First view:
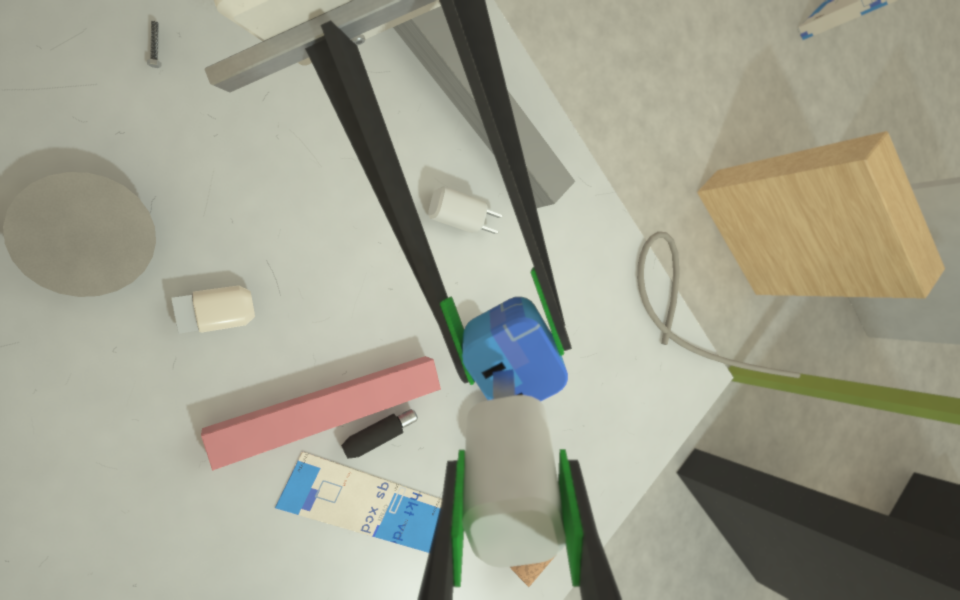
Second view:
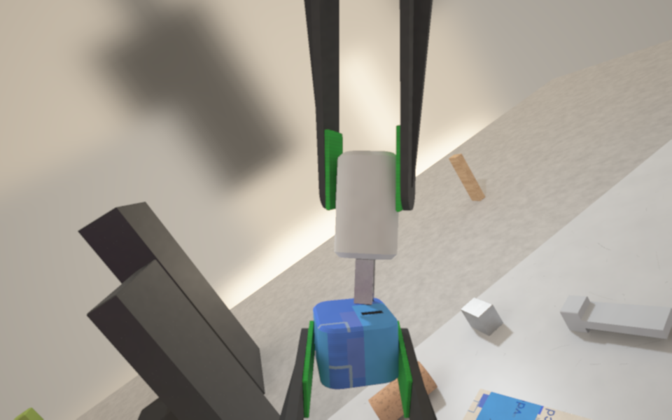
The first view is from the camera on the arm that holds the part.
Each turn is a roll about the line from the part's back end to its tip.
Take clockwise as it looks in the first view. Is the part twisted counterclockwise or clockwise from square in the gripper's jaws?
counterclockwise
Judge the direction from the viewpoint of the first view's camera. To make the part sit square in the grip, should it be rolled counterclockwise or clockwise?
clockwise
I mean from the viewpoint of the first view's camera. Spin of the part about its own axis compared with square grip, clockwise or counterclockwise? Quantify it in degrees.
counterclockwise, 12.0 degrees
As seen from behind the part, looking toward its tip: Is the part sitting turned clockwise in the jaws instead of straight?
no
